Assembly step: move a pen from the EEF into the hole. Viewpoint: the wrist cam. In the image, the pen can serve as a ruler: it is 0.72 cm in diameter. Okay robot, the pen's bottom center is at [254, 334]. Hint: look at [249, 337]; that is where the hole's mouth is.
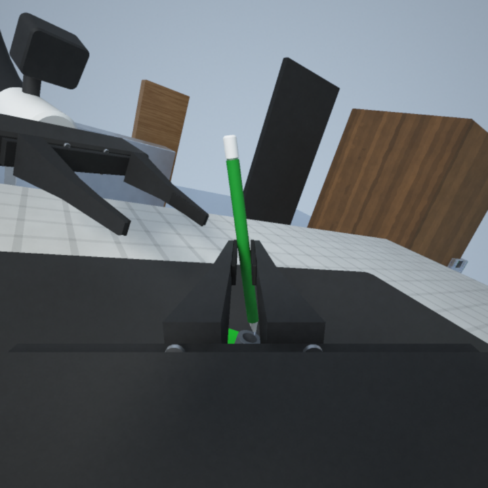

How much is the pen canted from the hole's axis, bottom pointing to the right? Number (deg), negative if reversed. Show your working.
Bottom at [254, 334]
50 mm back along its center line: [246, 264]
If it were straight, that would be at [279, 267]
The difference has a component of 32.3 px to the left
At about 1.66 px/mm, that's 32.3 / 1.66 = 19.5 mm
Its back end leans asin(19.5 / 50) = 23° that way, so its bottom points to the right
Answer: 23
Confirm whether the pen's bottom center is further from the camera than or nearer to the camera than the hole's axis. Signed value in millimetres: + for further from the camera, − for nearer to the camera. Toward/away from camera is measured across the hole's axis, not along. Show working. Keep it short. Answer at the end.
Bottom at [254, 334], hole at [249, 337]
Gap along the axis ≈ 1.4 mm
Pushed straight in, it lands at [254, 336]
Its miss has a component of 2.8 px further from the camera
Scale that way ≈ 0.87 px/mm
Offset = 2.8 / 0.87 = 3.2 mm
Answer: 3.2
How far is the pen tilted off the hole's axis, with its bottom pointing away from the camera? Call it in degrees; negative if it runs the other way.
6
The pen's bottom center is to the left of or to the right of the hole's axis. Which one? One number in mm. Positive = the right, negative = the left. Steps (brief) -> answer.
Bottom at [254, 334], hole at [249, 337]
Gap along the axis ≈ 1.4 mm
Pushed straight in, it lands at [254, 336]
Its miss has a component of 3.8 px to the right
Scale that way ≈ 1.54 px/mm
Offset = 3.8 / 1.54 = 2.5 mm
Answer: 2.5
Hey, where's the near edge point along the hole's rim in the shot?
[248, 341]
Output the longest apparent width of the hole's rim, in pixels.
15 px
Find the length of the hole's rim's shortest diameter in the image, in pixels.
9 px
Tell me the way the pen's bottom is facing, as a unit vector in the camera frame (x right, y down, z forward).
[0.12, 0.94, 0.32]
